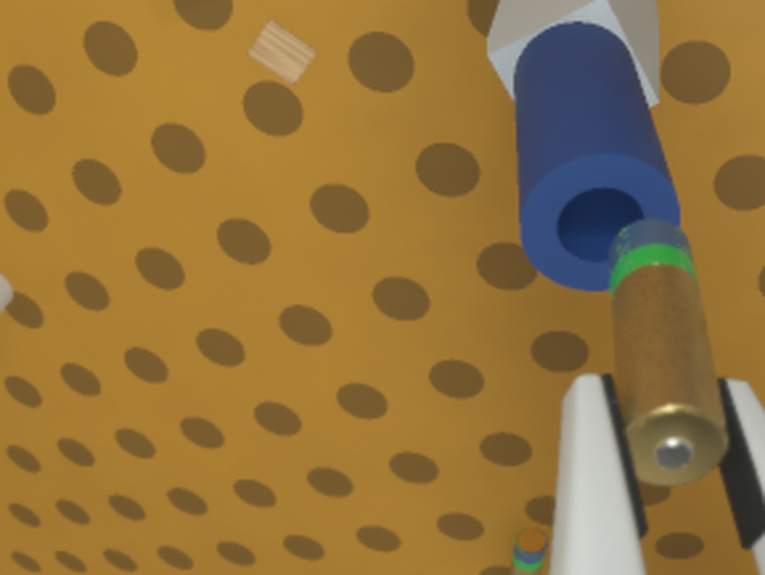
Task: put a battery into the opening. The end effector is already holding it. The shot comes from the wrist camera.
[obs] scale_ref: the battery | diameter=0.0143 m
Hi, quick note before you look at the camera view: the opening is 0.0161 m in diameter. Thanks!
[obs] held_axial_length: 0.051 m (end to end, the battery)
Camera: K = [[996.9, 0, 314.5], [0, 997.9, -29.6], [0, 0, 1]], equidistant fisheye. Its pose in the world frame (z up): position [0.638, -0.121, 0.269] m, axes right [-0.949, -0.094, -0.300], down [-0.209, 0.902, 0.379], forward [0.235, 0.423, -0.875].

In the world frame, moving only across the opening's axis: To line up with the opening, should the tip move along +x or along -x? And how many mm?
7 mm +x
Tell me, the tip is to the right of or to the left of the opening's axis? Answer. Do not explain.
Right
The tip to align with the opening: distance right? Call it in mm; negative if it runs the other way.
-8
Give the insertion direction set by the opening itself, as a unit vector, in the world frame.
[0.13, 0.10, -0.99]
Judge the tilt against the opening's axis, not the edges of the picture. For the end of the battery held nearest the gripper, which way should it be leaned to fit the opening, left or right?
right
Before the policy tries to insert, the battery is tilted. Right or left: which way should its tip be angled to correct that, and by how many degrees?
Left, 3 degrees
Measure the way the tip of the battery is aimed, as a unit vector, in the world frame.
[0.06, 0.14, -0.99]
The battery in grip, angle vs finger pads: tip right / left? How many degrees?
15° right
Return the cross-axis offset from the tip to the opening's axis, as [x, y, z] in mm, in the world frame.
[7.0, 2.5, 1.2]
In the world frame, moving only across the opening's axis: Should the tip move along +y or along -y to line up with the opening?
+y
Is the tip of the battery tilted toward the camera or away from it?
away
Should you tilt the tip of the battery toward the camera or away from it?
toward
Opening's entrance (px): [600, 225]
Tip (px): [649, 253]
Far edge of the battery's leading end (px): [655, 287]
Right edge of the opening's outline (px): [643, 215]
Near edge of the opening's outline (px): [592, 188]
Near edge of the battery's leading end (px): [643, 218]
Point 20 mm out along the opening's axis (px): [611, 290]
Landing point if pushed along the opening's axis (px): [641, 219]
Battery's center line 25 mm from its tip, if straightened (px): [669, 345]
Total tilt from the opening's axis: 5°
